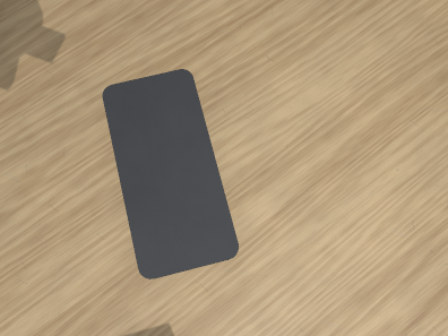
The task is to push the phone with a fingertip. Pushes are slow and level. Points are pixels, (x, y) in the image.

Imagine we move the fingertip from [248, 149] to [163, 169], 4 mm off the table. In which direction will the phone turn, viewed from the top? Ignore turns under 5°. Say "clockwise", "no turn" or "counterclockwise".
no turn
